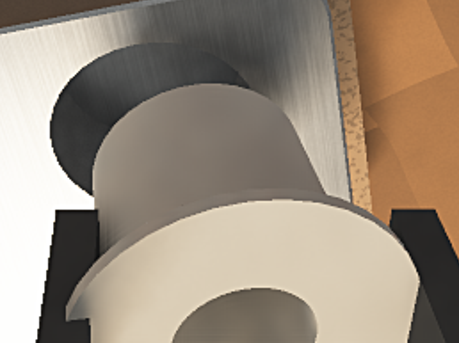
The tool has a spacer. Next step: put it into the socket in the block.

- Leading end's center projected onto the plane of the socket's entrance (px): [192, 134]
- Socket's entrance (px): [155, 131]
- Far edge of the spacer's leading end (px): [204, 247]
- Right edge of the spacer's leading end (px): [300, 153]
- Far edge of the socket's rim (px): [164, 210]
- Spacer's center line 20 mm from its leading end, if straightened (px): [210, 263]
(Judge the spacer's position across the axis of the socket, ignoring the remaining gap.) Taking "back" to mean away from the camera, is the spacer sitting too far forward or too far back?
too far back
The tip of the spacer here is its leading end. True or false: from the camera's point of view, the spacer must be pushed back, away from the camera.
False
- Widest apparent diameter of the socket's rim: 211 px
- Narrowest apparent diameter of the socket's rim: 168 px
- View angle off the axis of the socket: 40°
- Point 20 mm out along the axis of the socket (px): [161, 212]
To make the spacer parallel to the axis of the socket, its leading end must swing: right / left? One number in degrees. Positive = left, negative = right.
-5
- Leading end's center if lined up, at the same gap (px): [158, 168]
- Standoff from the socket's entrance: 10 mm
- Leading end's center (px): [197, 171]
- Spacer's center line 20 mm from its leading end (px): [222, 262]
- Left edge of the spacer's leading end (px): [93, 189]
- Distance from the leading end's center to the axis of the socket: 7 mm
